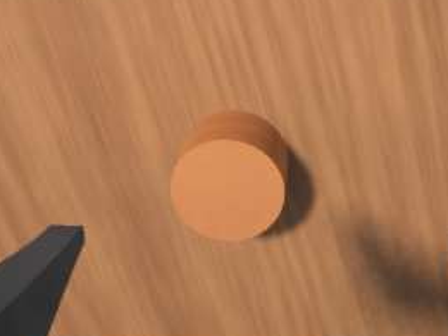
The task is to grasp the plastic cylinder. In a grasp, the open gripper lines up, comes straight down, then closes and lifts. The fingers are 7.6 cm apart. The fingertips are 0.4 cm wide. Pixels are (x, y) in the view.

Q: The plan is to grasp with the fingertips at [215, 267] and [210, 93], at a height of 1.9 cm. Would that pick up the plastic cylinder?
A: Yes
